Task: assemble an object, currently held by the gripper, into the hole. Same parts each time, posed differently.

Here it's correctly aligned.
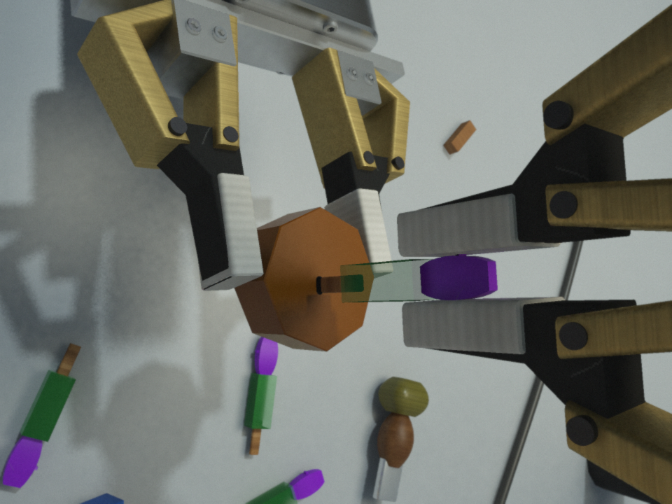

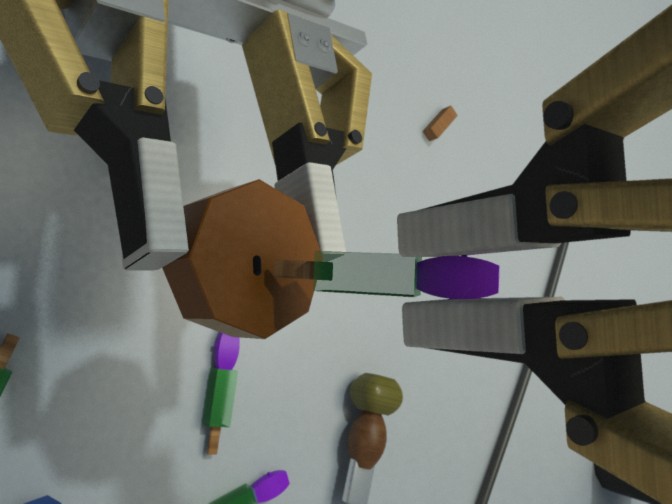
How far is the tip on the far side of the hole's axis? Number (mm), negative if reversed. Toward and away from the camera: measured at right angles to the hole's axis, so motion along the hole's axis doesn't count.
2.8
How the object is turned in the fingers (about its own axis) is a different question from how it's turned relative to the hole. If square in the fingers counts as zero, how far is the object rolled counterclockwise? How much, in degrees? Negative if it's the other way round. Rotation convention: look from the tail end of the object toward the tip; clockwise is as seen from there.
2
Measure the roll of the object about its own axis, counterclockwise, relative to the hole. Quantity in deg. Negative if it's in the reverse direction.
0
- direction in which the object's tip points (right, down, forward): [-0.94, -0.03, 0.33]

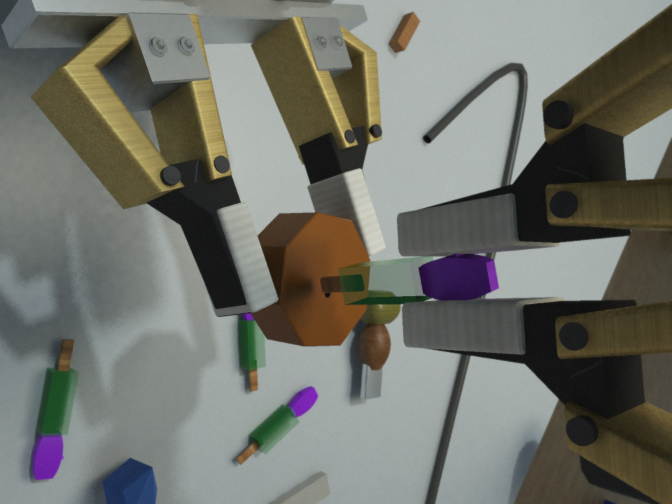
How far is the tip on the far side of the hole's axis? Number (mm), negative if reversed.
-5.6
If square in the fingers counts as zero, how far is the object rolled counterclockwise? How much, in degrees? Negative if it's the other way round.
11
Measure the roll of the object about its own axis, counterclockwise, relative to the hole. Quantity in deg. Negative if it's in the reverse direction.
-6
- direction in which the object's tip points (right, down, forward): [-0.65, 0.08, 0.75]

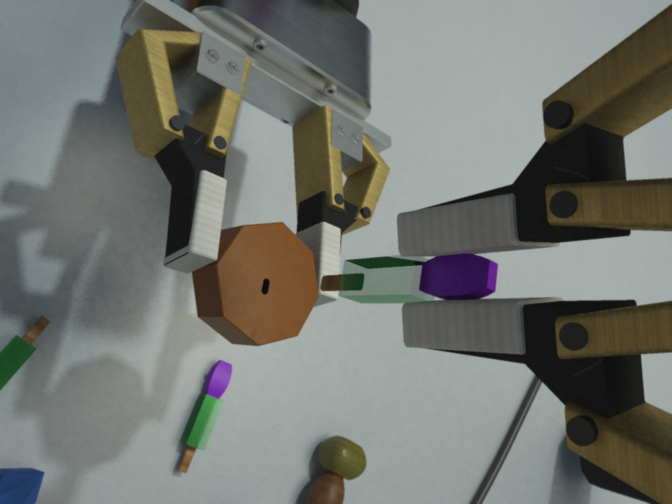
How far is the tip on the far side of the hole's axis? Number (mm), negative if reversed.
0.0
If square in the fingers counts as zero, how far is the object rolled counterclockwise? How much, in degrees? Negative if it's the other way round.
-16
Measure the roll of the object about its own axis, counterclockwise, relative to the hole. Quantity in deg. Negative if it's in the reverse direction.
0
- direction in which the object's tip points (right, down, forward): [-0.65, 0.07, 0.76]

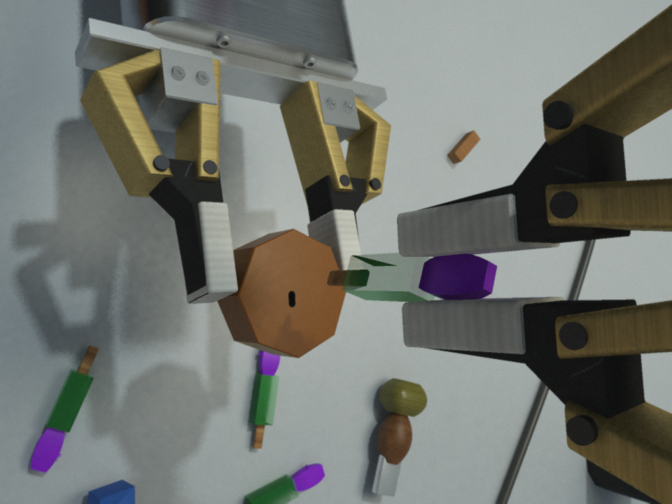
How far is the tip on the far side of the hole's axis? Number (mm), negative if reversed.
-1.4
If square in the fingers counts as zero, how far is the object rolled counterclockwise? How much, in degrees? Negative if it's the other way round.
-20
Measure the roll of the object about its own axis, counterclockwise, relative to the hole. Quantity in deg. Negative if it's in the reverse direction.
-20
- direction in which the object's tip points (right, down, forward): [-0.60, 0.04, 0.80]

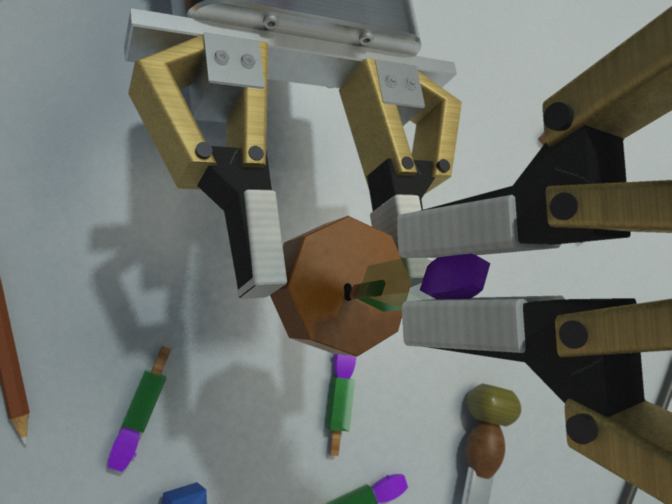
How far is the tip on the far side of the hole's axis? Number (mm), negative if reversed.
1.1
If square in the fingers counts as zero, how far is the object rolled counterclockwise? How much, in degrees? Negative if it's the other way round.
-27
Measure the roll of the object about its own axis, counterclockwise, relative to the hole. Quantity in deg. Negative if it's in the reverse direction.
-27
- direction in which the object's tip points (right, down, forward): [-0.43, 0.13, 0.89]

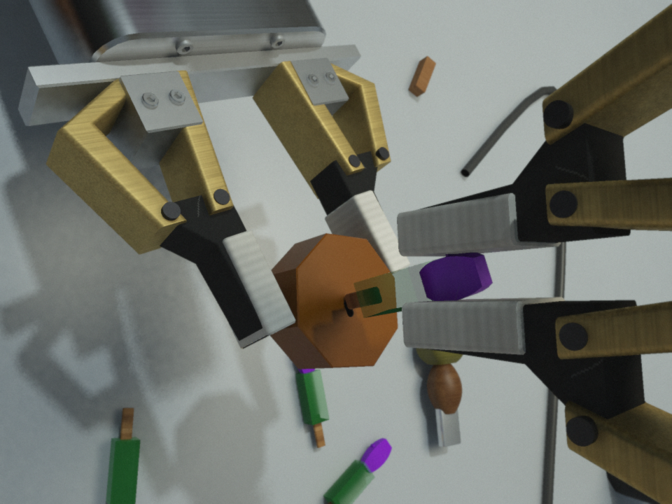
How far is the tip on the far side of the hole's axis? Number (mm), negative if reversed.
-0.4
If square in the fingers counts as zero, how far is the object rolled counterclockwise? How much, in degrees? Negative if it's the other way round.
12
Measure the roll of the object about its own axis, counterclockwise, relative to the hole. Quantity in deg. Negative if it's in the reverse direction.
-7
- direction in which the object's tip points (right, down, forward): [-0.47, 0.19, 0.86]

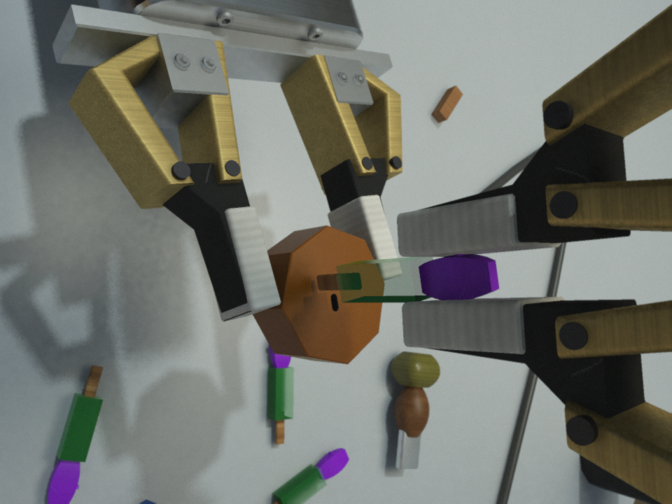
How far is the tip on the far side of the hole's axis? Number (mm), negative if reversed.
-7.6
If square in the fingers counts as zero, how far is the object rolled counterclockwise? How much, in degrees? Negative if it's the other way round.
9
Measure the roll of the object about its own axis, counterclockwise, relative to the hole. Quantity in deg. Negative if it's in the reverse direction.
1
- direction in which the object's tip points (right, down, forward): [-0.68, 0.07, 0.73]
